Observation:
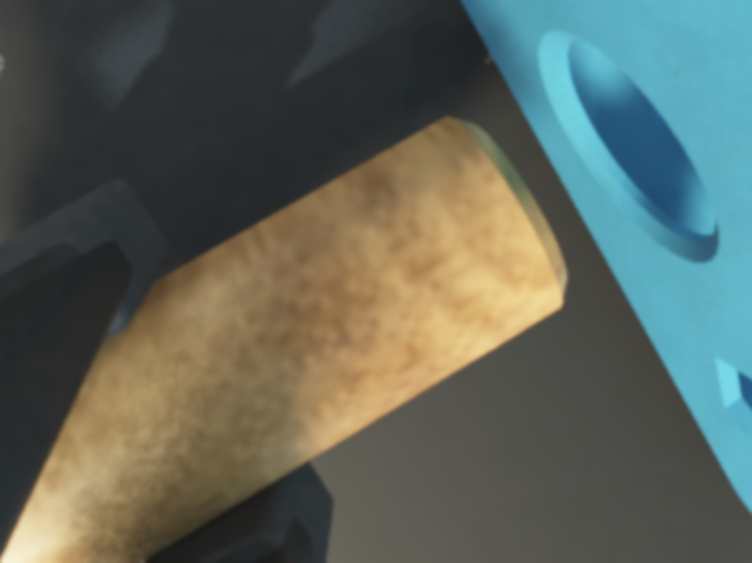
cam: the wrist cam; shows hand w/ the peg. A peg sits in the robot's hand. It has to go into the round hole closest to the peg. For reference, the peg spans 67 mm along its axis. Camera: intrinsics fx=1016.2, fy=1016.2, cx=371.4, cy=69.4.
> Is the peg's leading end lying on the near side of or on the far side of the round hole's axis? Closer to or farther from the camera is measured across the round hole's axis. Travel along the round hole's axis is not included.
far side

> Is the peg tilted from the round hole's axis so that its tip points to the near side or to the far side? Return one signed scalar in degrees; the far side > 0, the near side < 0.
-1

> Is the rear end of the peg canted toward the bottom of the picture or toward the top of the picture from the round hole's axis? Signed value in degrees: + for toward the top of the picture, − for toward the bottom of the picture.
3

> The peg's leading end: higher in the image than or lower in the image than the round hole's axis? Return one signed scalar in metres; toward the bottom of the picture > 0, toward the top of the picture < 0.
-0.002

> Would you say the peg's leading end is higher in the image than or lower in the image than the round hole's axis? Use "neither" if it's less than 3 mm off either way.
neither

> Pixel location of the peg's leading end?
(514, 202)

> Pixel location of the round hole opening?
(621, 147)

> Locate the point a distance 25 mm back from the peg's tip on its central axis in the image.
(322, 315)

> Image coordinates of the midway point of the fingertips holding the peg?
(170, 378)

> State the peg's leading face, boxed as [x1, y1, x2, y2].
[466, 123, 566, 283]

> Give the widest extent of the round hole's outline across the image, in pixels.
241 px

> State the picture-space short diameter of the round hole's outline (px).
78 px

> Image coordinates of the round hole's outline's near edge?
(658, 123)

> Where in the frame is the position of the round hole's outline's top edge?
(553, 51)

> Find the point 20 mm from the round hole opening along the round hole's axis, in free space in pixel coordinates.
(474, 246)

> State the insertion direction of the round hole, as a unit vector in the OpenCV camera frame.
[0.83, -0.52, 0.17]

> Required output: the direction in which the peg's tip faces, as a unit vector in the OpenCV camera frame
[0.87, -0.48, 0.13]

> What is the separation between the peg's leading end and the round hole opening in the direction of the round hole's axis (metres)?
0.013 m

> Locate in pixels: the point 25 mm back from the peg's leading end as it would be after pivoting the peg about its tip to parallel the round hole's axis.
(329, 327)

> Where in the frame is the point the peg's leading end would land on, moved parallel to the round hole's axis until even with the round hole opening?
(602, 143)
